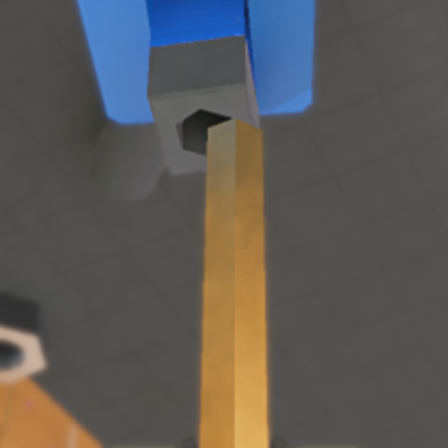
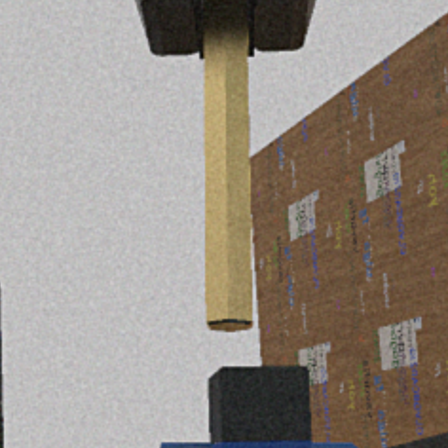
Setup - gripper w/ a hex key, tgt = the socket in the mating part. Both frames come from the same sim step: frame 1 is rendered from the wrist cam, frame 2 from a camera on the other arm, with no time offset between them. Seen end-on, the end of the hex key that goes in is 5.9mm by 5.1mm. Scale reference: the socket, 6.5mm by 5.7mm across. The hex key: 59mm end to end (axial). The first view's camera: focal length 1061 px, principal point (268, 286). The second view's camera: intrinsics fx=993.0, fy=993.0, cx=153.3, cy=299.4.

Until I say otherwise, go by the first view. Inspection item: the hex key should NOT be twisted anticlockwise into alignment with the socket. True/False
False

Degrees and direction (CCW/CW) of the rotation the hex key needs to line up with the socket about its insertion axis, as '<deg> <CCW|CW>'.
11 CCW

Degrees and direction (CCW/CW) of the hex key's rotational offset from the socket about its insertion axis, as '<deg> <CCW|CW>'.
11 CW

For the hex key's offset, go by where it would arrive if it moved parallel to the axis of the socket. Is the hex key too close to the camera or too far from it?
Too close

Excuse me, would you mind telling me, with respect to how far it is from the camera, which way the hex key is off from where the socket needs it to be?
Too near the camera

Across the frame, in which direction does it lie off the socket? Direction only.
right

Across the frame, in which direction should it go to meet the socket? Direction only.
left

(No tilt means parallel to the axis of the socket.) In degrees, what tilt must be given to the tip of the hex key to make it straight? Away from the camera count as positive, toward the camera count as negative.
+4°

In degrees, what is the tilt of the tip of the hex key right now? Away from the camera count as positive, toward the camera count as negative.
-4°
